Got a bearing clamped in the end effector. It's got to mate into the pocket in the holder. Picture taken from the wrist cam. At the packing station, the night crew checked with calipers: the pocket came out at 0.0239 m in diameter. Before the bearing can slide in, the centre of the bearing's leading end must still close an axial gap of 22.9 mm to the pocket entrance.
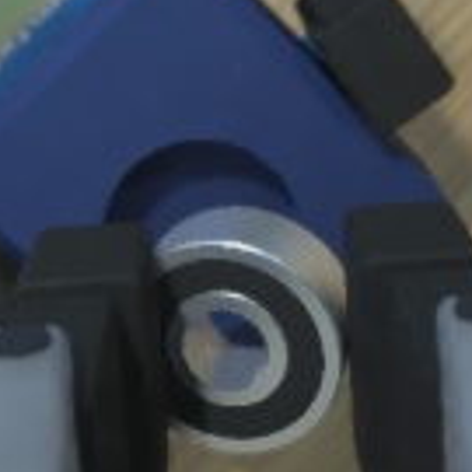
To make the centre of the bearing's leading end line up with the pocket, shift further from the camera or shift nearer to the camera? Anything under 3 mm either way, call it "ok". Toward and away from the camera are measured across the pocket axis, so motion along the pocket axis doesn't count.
ok
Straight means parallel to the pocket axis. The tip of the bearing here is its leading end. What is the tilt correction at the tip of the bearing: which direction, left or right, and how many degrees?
Left, 15.8°
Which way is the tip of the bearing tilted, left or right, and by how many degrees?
Right, 15.8 degrees
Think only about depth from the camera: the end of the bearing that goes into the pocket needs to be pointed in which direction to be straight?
Away from the camera
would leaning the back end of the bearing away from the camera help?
no
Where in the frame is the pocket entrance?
(202, 236)
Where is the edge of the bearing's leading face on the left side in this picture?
(142, 297)
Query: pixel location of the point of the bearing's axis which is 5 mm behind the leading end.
(234, 333)
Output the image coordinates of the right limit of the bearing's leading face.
(357, 323)
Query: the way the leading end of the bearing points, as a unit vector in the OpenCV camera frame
[0.23, -0.26, 0.94]
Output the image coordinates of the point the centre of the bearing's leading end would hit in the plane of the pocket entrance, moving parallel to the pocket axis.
(243, 234)
